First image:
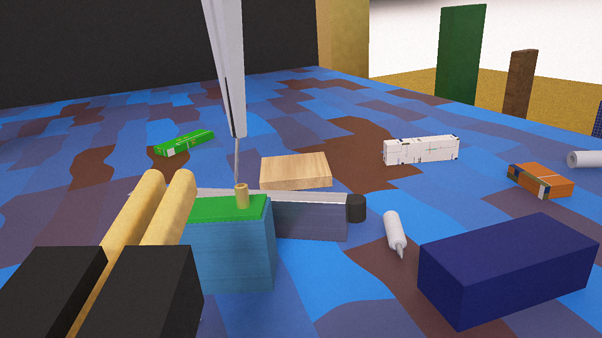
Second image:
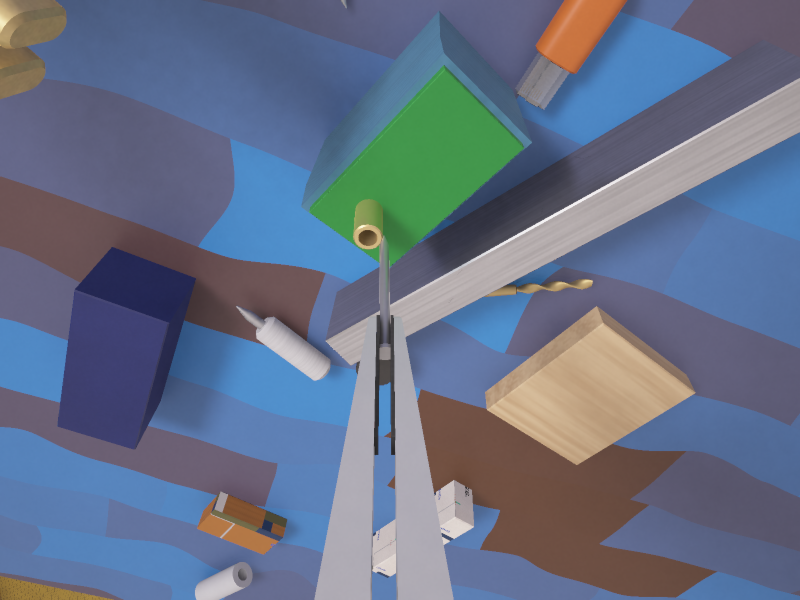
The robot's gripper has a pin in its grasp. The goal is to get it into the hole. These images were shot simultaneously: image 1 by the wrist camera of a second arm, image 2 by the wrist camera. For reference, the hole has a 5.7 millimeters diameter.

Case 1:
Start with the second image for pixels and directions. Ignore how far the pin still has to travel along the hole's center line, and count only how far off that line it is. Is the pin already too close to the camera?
Yes
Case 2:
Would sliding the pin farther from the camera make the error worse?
No
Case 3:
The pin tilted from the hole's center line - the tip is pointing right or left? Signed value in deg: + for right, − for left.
-0.9
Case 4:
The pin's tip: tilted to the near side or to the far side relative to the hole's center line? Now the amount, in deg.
Near side, 11.8 degrees
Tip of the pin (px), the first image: (235, 183)
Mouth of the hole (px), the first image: (240, 185)
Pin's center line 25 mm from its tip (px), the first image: (237, 145)
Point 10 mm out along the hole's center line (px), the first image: (238, 170)
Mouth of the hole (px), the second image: (367, 238)
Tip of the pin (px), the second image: (384, 235)
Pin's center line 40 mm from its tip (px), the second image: (385, 351)
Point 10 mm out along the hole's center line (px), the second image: (367, 258)
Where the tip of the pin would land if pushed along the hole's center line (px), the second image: (384, 235)
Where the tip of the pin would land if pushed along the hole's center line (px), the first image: (235, 184)
